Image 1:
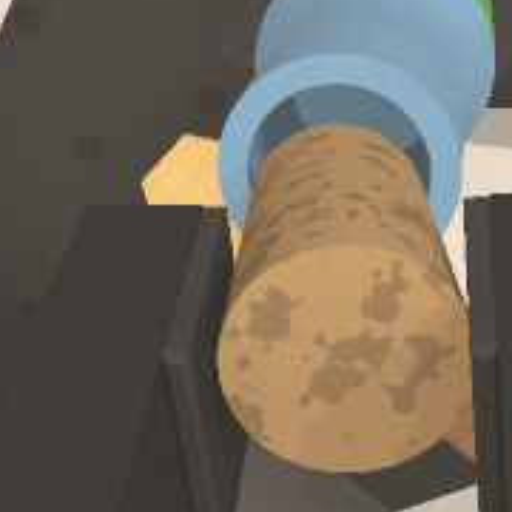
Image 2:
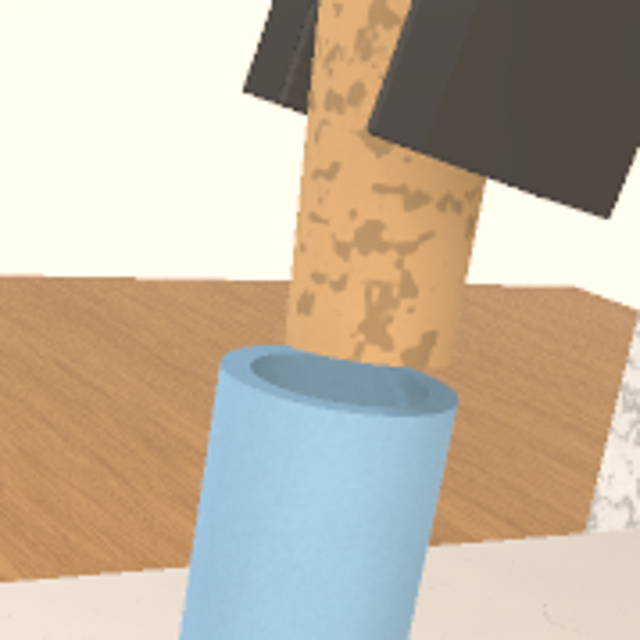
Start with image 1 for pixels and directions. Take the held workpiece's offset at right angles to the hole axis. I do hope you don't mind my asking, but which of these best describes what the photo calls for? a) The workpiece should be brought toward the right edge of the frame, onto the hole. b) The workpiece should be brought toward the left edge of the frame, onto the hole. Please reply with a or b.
b

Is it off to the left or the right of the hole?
right

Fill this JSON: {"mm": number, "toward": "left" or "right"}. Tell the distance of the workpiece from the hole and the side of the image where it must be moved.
{"mm": 1, "toward": "left"}

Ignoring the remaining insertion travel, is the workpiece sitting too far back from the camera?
Yes.

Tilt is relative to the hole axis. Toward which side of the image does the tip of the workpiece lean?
Left

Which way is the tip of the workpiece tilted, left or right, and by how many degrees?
Left, 7 degrees
